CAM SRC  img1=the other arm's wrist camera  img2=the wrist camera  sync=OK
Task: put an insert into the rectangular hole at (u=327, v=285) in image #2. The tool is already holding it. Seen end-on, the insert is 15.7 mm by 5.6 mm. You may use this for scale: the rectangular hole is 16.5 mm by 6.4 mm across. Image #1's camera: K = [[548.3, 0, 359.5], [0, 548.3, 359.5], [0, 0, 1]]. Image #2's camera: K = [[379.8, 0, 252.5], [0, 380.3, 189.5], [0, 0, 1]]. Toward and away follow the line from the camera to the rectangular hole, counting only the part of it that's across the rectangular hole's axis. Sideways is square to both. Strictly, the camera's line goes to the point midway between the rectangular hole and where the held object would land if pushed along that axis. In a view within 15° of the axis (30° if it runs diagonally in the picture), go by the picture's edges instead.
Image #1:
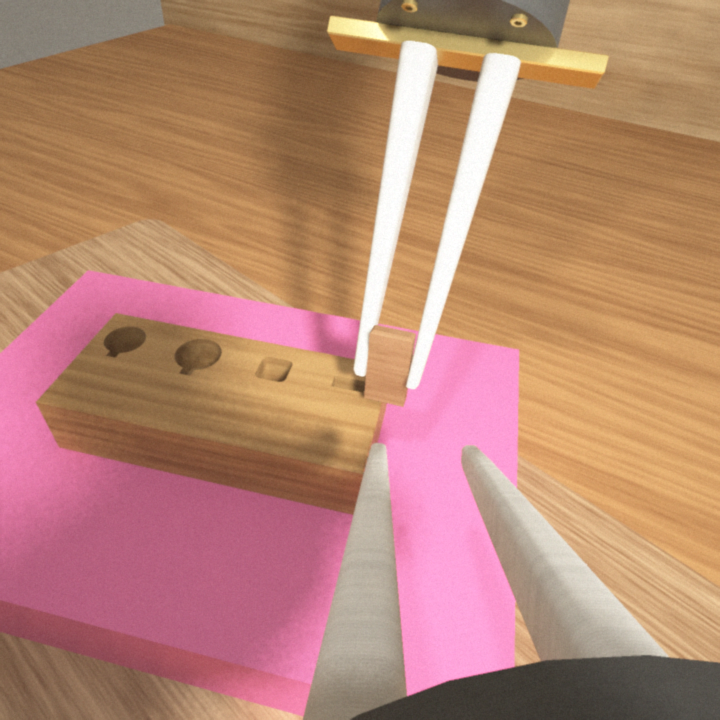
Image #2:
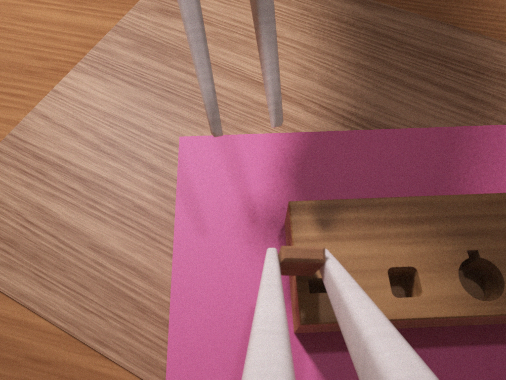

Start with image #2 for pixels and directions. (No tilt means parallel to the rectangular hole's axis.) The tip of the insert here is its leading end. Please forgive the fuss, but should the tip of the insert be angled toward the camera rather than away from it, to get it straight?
Yes
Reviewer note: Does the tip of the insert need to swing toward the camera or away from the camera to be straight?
The tip needs to swing 4° toward the camera.
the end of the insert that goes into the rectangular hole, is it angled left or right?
left
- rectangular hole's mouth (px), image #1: (352, 384)
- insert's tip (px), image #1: (385, 399)
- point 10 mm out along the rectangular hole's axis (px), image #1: (353, 367)
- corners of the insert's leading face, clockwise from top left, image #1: (369, 393), (402, 401), (401, 406), (367, 398)
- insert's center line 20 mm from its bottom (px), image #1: (390, 359)
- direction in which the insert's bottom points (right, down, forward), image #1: [-0.06, 0.79, 0.61]
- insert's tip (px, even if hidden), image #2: (293, 269)
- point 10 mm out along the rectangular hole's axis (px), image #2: (332, 279)
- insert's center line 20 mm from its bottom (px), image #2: (299, 260)
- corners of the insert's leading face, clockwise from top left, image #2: (277, 265), (308, 266), (308, 274), (277, 273)
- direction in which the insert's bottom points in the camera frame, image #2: [-0.02, 0.37, 0.93]
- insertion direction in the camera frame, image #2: [0.00, 0.46, 0.89]
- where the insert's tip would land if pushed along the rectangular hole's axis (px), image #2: (292, 271)
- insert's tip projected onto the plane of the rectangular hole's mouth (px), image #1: (384, 403)
